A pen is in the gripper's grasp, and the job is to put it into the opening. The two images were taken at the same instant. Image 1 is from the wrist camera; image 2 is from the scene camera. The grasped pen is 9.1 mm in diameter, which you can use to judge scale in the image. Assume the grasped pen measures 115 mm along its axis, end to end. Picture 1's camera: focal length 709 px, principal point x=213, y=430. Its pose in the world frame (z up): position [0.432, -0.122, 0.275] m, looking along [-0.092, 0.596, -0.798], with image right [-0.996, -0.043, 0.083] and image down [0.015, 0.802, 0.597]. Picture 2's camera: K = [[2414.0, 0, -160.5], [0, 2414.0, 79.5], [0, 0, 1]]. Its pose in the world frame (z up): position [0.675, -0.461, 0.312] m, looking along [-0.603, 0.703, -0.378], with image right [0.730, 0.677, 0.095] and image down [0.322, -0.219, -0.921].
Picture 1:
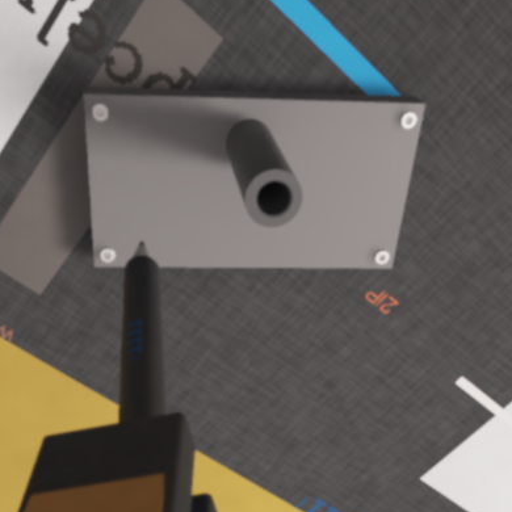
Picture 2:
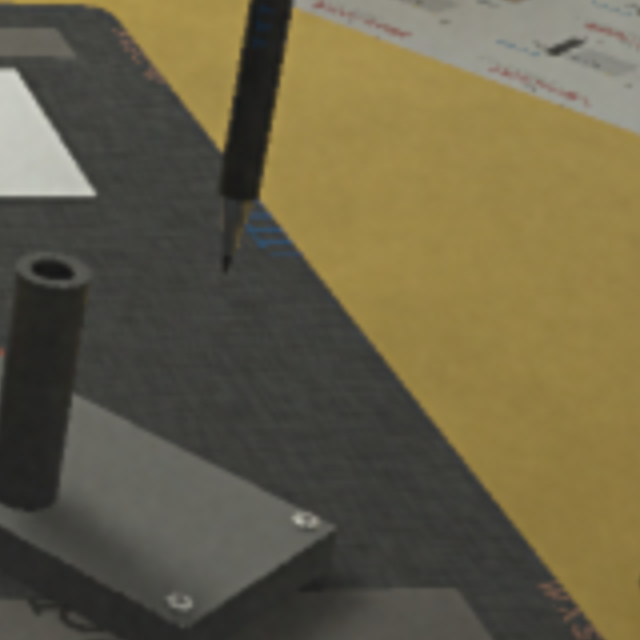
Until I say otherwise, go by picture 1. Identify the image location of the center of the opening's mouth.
x=273, y=199
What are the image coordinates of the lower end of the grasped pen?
x=141, y=242
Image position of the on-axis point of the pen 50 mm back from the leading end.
x=142, y=328
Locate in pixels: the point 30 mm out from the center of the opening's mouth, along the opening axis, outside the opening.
x=291, y=238
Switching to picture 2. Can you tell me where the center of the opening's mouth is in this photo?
x=53, y=269
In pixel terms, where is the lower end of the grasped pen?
x=224, y=274
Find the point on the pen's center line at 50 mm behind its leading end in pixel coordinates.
x=261, y=62
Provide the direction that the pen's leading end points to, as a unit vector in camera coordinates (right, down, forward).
[-0.09, 0.92, 0.38]
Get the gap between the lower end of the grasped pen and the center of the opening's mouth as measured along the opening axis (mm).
12.2 mm
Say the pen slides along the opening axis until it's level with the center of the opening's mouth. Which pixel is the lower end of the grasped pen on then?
x=215, y=323
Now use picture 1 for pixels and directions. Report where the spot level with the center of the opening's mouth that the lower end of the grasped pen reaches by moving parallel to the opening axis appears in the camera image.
x=141, y=226
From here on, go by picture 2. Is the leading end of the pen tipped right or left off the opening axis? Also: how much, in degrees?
0°
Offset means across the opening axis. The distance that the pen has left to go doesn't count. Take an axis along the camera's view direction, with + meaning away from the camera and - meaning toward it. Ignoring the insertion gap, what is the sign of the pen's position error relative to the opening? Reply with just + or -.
-
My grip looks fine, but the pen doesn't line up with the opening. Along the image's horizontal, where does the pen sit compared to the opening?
To the right of it.
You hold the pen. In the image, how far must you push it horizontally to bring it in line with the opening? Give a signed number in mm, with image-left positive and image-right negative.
+37.3 mm
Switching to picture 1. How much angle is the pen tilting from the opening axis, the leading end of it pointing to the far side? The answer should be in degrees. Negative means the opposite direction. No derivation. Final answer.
0
